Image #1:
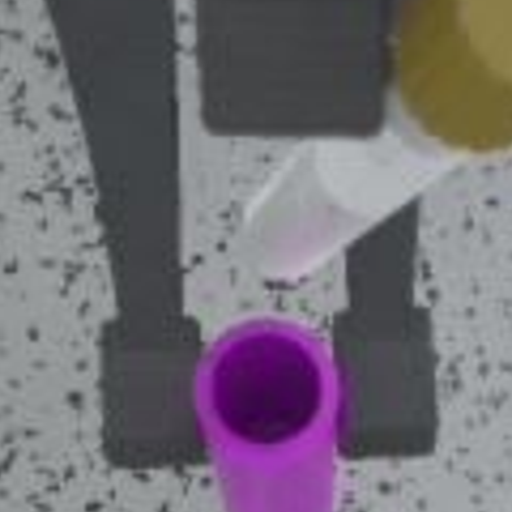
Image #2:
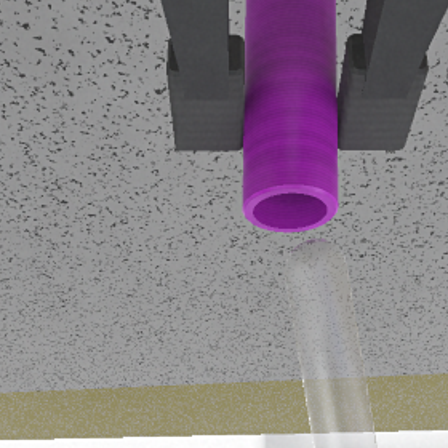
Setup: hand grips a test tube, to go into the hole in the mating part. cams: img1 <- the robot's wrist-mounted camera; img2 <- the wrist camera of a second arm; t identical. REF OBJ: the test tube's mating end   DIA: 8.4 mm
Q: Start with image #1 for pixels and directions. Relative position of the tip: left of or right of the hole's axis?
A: right

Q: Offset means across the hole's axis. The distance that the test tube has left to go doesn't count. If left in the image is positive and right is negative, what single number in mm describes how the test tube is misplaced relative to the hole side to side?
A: -2.3 mm

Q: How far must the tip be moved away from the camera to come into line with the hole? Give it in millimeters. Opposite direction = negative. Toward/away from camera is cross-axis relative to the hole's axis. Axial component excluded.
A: -11.5

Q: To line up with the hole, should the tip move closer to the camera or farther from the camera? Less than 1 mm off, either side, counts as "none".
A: closer

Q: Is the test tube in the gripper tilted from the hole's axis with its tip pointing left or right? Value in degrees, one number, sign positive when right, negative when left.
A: -10

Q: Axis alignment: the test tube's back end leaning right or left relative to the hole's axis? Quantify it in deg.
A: 10 deg right

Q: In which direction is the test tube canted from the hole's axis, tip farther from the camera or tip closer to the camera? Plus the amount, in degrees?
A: 12 deg farther
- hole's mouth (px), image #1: (266, 388)
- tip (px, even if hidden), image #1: (277, 239)
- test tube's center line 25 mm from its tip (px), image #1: (329, 192)
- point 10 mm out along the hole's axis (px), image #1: (263, 361)
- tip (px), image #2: (310, 240)
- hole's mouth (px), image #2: (289, 212)
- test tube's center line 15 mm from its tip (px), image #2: (329, 350)
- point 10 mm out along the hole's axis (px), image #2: (289, 273)
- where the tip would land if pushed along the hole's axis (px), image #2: (310, 171)
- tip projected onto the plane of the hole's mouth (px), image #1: (279, 275)

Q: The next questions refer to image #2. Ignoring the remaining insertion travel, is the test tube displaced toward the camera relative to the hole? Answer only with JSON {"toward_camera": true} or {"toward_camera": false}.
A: {"toward_camera": true}
